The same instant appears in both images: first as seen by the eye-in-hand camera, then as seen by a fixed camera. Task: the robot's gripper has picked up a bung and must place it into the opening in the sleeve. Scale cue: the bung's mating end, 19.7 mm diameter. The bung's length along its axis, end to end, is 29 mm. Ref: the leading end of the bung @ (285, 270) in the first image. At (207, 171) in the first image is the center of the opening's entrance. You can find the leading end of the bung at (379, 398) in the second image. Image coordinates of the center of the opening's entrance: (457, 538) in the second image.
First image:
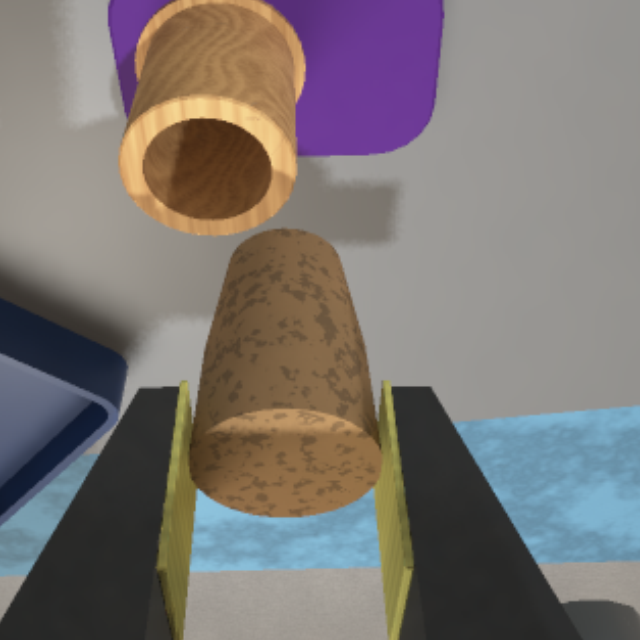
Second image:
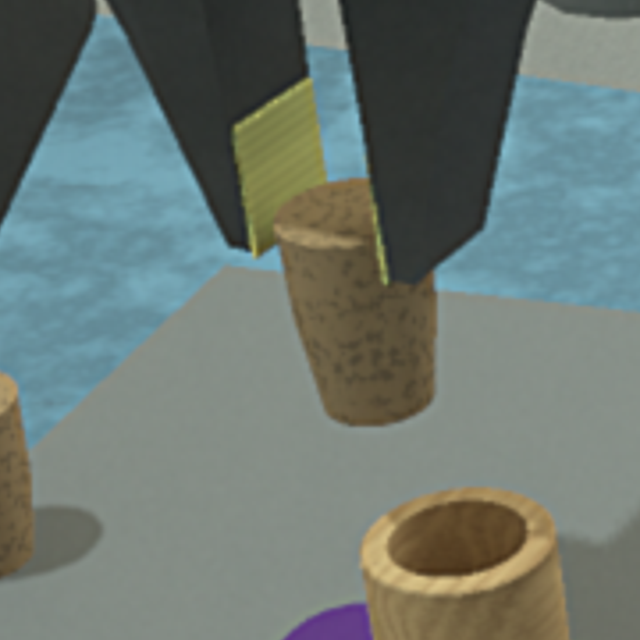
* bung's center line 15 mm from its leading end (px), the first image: (285, 359)
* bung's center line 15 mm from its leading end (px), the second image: (364, 304)
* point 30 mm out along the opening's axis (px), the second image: (431, 352)
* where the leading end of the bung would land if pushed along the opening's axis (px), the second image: (396, 512)
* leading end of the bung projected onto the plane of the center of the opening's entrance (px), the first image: (285, 183)
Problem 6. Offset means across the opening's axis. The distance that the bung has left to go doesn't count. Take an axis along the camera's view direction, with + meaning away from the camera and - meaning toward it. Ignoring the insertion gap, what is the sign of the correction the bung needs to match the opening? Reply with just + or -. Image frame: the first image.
-
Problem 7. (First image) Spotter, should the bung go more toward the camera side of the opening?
Yes
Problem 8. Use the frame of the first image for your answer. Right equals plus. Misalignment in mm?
12.1 mm
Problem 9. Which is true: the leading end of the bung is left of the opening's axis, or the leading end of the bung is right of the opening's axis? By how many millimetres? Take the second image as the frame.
7.9 mm left
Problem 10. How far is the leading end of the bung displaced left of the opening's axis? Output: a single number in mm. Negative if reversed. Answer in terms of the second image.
7.9
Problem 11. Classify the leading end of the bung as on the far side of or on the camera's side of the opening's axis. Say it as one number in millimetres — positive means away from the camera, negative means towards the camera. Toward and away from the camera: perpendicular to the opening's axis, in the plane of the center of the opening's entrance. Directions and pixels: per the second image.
9.3
